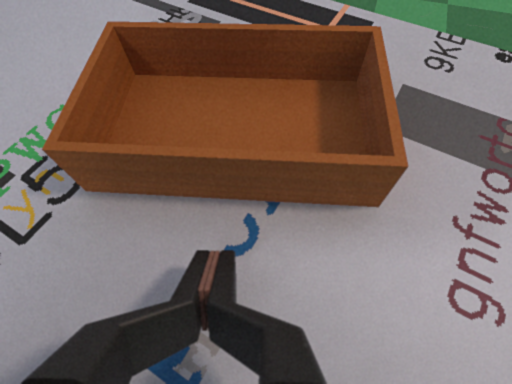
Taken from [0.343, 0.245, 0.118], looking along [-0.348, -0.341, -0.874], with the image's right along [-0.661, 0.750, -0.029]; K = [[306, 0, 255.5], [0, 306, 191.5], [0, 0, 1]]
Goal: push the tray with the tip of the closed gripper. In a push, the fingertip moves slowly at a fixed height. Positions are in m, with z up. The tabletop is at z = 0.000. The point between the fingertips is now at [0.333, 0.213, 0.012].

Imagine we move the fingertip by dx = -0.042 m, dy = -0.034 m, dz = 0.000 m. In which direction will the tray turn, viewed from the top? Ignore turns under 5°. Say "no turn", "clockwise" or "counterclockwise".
no turn

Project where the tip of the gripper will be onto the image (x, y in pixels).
[229, 144]

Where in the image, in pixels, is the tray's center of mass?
[235, 115]

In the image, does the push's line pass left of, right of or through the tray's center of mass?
Through it

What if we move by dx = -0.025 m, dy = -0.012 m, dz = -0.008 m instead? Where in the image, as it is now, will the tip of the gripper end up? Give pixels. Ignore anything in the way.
[240, 208]
